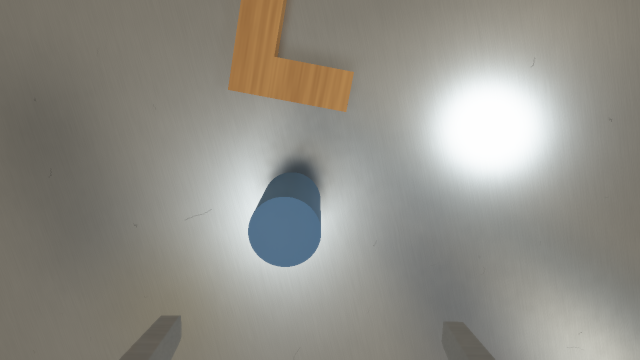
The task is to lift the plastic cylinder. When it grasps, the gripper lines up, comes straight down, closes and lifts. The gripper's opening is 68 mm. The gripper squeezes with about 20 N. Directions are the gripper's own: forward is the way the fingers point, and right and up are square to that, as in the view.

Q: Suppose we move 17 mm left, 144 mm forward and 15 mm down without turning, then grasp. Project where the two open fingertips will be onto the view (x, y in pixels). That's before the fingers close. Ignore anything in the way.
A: (224, 222) and (344, 225)

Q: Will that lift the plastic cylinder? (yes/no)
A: yes

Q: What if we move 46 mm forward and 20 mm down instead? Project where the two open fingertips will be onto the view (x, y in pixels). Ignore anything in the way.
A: (219, 313) and (405, 317)

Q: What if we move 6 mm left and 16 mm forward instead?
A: (177, 298) and (409, 303)
